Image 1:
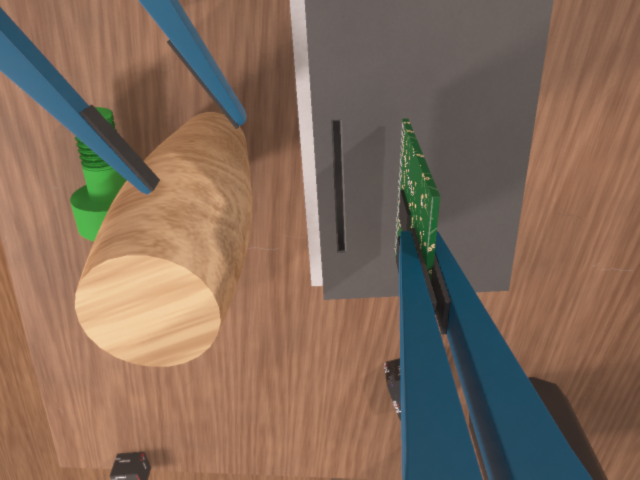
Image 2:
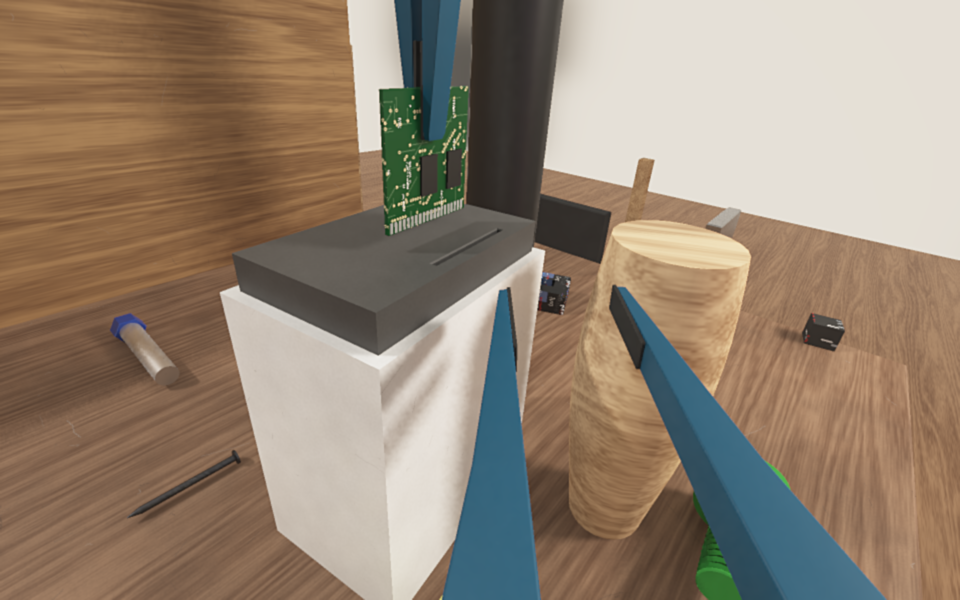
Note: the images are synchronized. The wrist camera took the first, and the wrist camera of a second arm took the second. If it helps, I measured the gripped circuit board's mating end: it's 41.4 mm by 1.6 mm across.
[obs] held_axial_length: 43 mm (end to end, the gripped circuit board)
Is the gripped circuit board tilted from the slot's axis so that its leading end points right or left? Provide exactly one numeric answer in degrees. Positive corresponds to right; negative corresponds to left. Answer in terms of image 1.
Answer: 0

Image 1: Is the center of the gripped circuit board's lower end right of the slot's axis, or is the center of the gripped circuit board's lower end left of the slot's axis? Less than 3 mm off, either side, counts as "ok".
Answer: right

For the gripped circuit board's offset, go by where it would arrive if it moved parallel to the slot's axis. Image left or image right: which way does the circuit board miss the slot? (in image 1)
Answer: Image right

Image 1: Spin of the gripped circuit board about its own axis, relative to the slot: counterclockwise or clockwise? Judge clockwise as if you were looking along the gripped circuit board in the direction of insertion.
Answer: clockwise

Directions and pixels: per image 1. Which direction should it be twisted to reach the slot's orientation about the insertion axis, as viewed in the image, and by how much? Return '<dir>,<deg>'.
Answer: counterclockwise,2

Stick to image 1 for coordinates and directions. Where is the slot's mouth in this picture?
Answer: (339, 190)

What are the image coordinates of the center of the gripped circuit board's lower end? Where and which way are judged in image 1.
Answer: (400, 190)

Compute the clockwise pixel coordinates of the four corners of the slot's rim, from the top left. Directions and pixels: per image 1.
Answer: (332, 121), (340, 120), (345, 251), (338, 251)

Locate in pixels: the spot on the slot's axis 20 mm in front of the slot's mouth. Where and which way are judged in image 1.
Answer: (342, 226)

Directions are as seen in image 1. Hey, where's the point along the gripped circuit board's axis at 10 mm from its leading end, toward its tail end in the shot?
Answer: (405, 207)

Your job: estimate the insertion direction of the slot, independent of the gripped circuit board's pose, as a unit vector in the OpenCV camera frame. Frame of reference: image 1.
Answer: [-0.01, -0.53, 0.85]

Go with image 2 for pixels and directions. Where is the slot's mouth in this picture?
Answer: (470, 244)

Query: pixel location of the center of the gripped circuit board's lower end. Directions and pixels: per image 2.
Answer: (428, 220)

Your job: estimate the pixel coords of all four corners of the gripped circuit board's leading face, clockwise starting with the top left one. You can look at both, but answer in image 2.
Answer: (385, 235), (460, 207), (463, 208), (389, 236)

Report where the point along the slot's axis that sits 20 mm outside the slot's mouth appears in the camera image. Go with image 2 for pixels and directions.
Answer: (472, 188)

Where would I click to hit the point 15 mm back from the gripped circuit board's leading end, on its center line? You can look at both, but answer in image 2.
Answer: (428, 178)

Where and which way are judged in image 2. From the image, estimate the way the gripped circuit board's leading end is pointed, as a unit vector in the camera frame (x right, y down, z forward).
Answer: [-0.06, 0.88, 0.47]

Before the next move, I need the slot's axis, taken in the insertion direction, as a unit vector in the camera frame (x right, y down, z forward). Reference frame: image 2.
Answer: [-0.06, 0.88, 0.47]

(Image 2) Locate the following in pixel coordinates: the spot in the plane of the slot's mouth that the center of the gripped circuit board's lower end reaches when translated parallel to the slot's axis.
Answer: (428, 235)

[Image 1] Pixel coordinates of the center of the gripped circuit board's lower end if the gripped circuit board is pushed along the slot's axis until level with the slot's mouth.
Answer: (398, 181)
